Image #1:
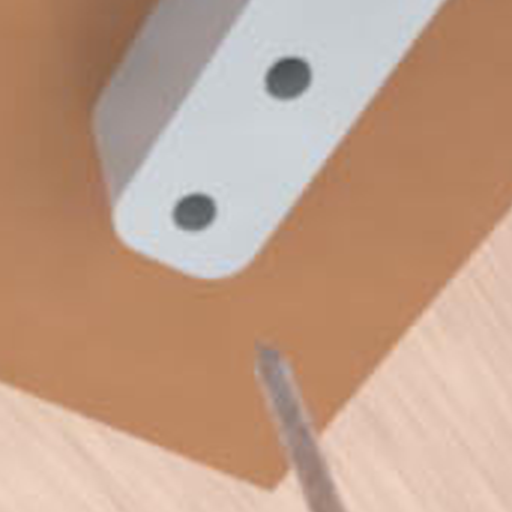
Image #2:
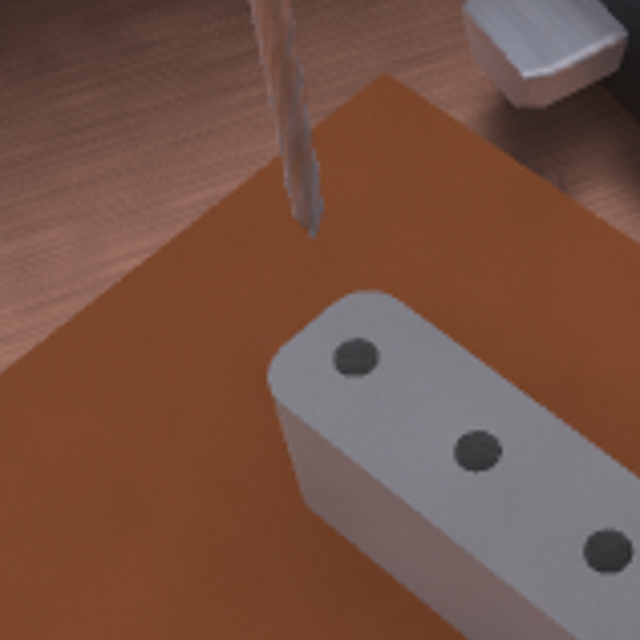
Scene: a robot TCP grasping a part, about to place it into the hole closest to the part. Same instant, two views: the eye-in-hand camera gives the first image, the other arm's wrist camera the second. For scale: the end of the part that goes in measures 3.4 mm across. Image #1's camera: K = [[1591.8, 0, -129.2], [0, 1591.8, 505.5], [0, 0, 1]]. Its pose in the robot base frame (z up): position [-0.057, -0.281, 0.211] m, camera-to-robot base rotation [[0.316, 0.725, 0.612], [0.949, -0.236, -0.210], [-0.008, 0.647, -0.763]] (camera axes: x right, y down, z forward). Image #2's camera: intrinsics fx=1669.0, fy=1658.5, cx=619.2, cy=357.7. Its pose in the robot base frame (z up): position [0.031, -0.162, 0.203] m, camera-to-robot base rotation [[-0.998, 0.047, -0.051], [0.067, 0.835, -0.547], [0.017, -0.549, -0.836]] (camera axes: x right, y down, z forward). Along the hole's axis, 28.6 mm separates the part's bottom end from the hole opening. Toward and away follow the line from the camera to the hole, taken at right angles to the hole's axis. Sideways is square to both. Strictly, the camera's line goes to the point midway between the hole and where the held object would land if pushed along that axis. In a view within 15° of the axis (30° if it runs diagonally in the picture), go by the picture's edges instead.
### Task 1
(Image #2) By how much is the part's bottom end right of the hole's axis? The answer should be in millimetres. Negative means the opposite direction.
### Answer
-1.8
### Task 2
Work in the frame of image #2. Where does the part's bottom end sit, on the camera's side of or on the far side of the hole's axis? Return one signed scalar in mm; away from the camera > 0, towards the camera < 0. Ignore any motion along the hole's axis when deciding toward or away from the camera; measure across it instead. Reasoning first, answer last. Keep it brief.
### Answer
Image #2: tip at [313, 236], hole at [356, 357]
Image #1: tip at [261, 341], hole at [194, 212]
Let g be the gap along the axis, d the offset away from image #2's camera, and s the offset to the right in image #2
s ≈ -1.8 mm
In image #2 it looks 13.7 mm out along the axis: 0.56 g + 0.83 d + 0.01 s = 13.7
In image #1 it looks 3.1 mm across the axis (right is positive): -0.99 d - 0.15 s = 3.1
Solving: g = 28.7 mm, d = -2.9 mm
=> -2.9
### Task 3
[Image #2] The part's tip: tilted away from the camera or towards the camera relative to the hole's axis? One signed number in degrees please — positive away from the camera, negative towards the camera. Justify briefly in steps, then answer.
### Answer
Tip at [313, 236]
30 mm back along its center line: [278, 47]
If it were straight, that would be at [268, 39]
The difference has a component of 9.5 px towards the camera
At about 7.84 px/mm, that's 9.5 / 7.84 = 1.2 mm
Its tail end leans asin(1.2 / 30) = 2° that way, so its tip points away from the camera
=> 2
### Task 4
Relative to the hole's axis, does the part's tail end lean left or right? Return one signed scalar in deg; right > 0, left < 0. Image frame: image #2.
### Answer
1
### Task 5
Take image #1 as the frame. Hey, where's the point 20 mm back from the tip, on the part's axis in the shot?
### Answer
[301, 444]
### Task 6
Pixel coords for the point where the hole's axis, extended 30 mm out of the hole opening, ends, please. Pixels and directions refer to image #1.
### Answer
[233, 347]
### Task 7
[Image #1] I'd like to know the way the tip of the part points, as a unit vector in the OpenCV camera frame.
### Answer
[-0.02, -0.62, 0.79]
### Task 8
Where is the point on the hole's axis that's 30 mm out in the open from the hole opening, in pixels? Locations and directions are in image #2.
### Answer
[323, 205]
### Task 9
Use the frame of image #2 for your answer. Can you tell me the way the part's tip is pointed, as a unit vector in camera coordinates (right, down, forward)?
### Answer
[-0.05, 0.52, 0.85]
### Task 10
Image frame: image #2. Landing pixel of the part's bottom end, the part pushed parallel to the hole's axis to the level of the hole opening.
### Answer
[345, 379]
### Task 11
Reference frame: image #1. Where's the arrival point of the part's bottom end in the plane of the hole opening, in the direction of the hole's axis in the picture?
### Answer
[221, 214]
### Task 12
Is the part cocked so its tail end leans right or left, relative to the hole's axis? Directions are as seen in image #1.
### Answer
right
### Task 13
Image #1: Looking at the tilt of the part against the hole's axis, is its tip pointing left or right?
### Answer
left
